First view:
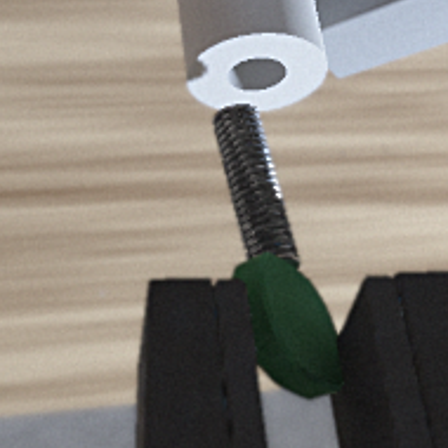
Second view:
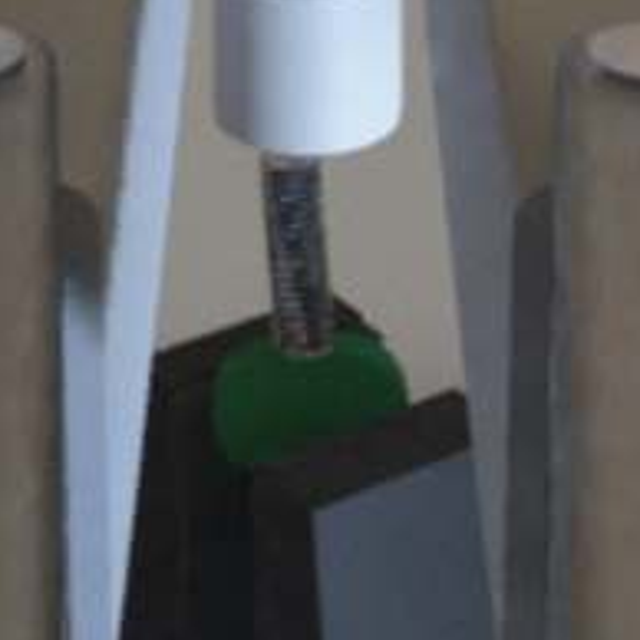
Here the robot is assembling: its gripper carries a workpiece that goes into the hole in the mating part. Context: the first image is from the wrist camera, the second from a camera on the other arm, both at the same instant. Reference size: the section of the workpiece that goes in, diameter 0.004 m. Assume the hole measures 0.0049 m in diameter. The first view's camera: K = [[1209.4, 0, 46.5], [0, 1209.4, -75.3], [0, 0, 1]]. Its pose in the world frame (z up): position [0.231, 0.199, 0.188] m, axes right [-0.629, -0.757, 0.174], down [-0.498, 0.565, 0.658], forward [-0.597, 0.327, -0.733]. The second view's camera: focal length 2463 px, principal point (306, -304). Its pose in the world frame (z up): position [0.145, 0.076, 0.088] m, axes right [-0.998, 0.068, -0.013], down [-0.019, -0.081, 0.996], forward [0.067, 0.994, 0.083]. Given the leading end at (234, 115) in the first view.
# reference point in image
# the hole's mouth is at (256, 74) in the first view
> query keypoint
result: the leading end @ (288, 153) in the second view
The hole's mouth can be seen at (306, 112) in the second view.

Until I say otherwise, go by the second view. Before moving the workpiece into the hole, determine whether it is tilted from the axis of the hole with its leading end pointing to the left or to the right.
left
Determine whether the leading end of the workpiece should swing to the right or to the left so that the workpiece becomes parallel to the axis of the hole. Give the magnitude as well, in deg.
4° right
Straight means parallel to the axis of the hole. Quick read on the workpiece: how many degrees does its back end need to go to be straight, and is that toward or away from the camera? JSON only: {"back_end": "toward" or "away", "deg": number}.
{"back_end": "away", "deg": 4}
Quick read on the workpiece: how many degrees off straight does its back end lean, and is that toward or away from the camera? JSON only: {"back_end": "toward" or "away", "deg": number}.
{"back_end": "toward", "deg": 4}
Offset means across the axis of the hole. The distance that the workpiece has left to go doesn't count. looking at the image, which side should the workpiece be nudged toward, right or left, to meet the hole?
right
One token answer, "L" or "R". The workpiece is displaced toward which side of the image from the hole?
L
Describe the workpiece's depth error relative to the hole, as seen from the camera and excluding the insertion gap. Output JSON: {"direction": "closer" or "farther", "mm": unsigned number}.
{"direction": "farther", "mm": 2.0}
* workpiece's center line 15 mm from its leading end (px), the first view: (282, 294)
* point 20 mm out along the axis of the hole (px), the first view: (295, 309)
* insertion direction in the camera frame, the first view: [-0.02, -0.75, 0.66]
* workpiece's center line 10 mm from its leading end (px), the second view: (301, 300)
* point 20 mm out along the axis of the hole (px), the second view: (306, 399)
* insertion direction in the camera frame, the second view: [0.00, -0.96, -0.27]
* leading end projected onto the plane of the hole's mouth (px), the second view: (288, 99)
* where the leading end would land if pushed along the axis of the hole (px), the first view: (229, 76)
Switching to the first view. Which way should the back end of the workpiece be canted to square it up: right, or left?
It should be canted left.
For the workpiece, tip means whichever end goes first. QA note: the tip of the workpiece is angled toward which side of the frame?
Left
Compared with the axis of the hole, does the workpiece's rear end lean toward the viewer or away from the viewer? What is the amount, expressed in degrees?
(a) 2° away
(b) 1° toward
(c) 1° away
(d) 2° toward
a
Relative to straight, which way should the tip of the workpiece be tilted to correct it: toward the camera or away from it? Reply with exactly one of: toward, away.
away
